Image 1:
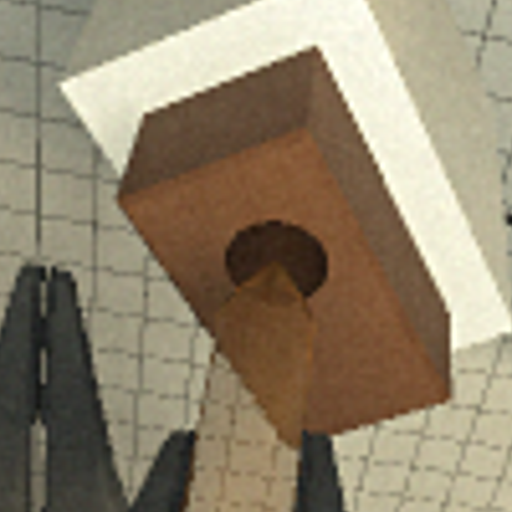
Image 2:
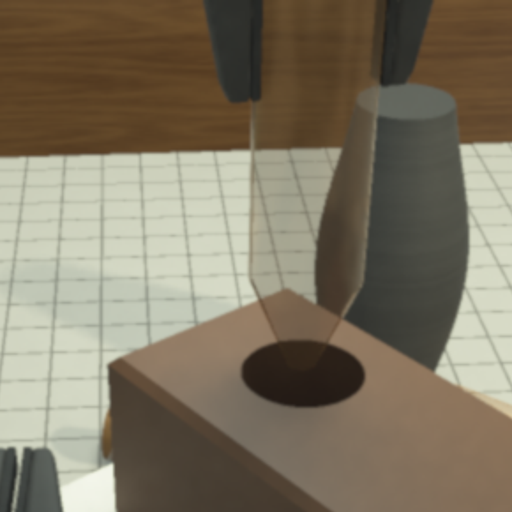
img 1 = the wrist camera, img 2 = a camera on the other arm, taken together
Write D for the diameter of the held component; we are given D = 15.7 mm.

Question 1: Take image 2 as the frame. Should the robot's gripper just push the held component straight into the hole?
Yes. It's lined up and straight, so slide it straight in.
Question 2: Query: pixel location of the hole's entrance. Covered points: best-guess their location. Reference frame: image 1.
(276, 264)
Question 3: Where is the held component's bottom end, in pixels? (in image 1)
(273, 271)
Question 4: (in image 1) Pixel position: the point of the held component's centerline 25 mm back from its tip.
(259, 367)
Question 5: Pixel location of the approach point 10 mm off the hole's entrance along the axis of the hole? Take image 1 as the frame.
(271, 299)
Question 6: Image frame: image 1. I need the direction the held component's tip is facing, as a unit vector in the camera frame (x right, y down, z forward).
[0.00, -0.69, 0.73]
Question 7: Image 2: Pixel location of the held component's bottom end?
(301, 363)
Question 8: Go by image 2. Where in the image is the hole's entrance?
(302, 372)
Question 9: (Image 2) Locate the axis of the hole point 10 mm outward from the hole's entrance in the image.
(306, 312)
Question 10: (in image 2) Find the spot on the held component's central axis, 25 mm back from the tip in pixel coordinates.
(309, 202)
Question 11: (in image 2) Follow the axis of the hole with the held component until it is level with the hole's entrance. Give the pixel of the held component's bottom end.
(300, 373)
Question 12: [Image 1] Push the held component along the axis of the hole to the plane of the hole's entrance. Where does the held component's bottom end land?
(274, 265)
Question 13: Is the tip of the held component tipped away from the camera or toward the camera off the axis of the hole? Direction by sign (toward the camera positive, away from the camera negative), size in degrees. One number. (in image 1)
0
